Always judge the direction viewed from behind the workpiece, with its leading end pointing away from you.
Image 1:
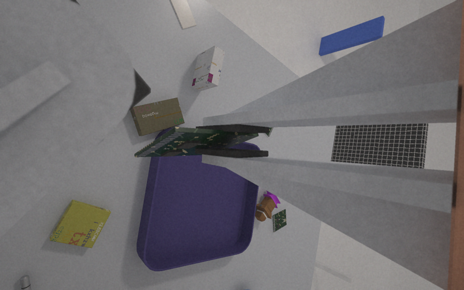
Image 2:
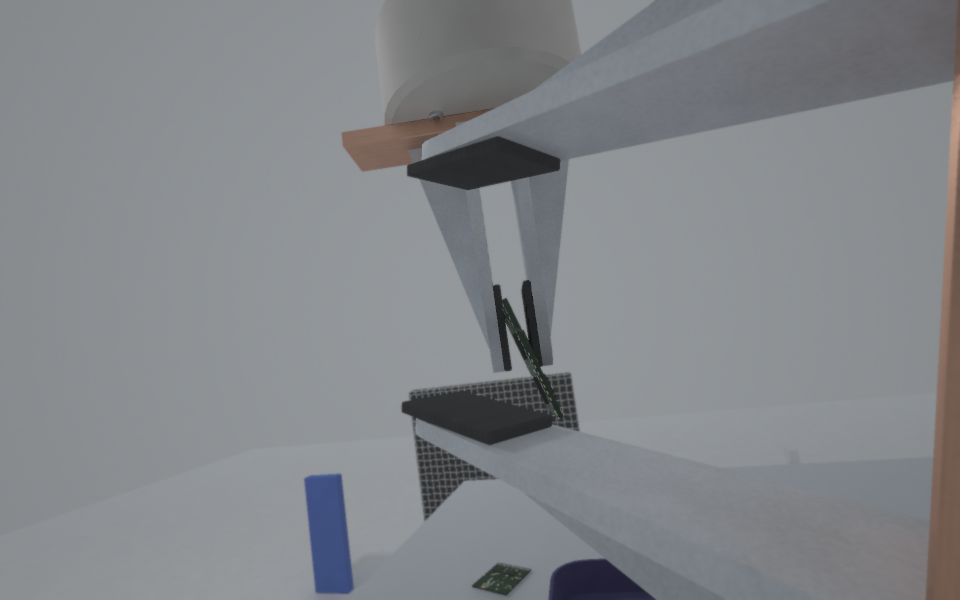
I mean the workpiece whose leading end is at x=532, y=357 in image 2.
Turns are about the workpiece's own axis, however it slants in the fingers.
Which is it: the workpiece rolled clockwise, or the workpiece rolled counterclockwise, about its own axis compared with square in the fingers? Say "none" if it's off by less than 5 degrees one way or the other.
Clockwise
